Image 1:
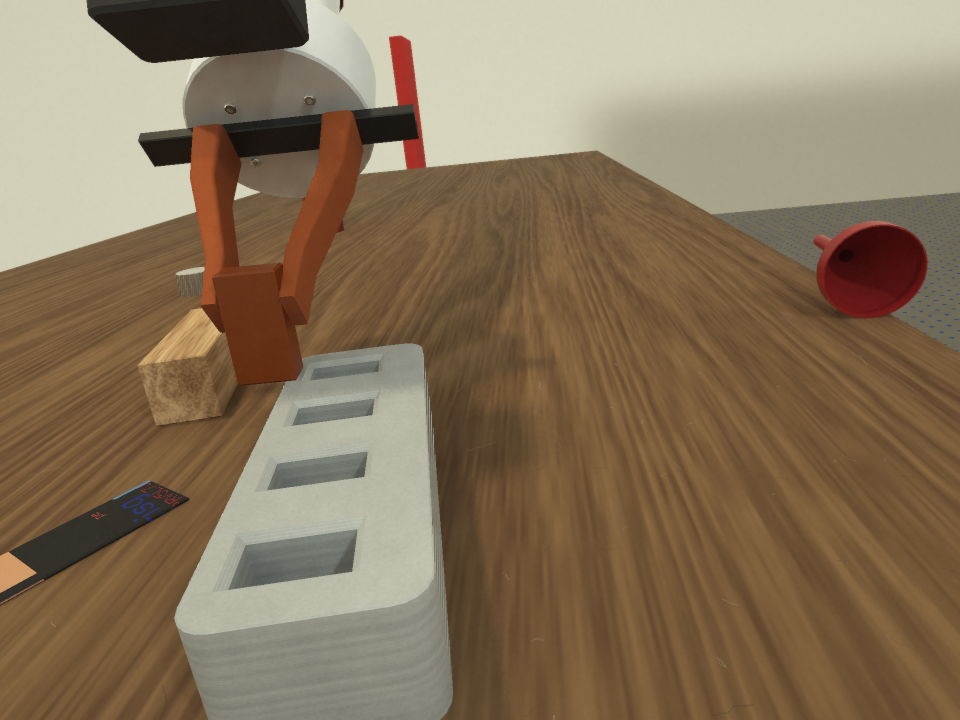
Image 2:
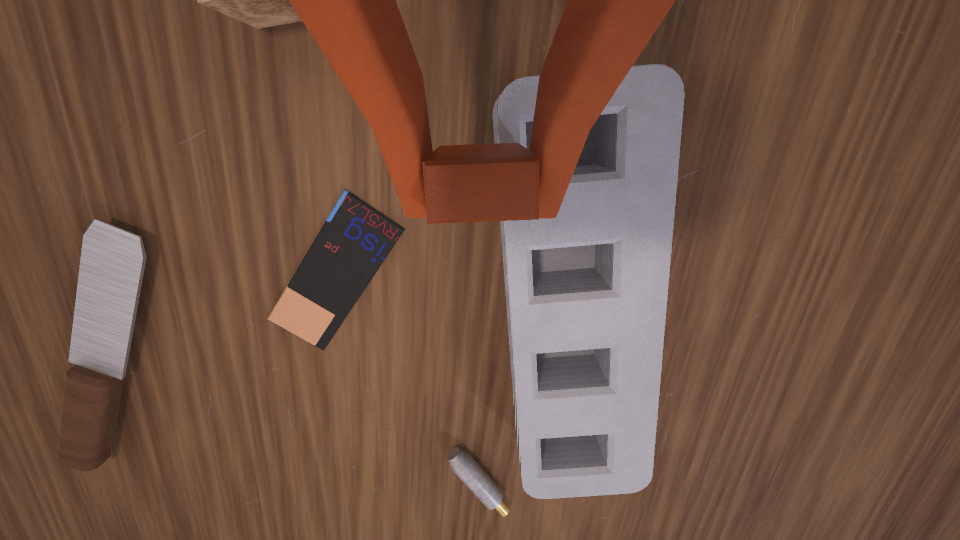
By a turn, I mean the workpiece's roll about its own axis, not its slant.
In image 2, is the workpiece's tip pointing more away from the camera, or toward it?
away

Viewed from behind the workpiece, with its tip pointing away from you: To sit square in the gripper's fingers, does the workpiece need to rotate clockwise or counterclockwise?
clockwise

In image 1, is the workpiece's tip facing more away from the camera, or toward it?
away

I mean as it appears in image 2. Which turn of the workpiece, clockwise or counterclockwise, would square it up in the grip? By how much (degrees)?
clockwise, 2.2 degrees
